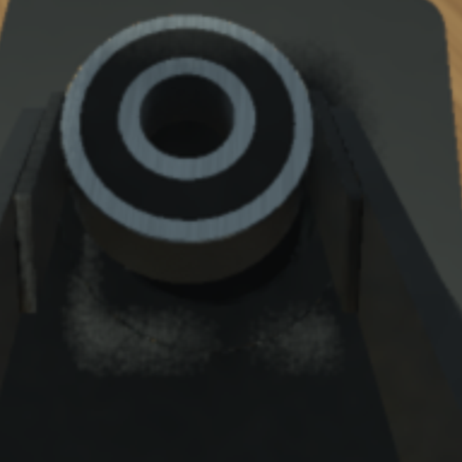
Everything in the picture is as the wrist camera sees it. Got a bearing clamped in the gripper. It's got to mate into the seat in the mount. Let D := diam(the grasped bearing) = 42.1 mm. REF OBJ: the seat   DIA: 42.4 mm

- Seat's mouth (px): (206, 179)
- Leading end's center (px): (186, 160)
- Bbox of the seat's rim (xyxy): [97, 75, 314, 301]
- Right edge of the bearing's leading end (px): (303, 159)
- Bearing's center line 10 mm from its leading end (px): (186, 130)
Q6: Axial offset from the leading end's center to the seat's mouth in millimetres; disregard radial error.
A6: Unclear when looking along the axis: roughly 6 to 23 mm. A look from the side would settle it.
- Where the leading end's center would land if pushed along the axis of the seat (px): (184, 181)
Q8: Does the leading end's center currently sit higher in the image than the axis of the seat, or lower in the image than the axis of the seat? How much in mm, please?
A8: Lower, 0.5 mm
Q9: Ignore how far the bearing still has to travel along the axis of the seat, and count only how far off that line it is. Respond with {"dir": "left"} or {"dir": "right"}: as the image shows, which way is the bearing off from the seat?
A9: {"dir": "left"}
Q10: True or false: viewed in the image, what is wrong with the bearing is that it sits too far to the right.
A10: False
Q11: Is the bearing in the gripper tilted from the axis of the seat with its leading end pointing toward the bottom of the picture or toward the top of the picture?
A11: Down
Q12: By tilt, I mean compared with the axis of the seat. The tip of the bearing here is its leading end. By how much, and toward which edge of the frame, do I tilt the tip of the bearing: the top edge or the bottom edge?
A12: 12.7° toward the top edge
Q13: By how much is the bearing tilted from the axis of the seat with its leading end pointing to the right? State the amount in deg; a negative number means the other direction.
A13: 1.3
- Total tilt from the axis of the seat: 12.7°
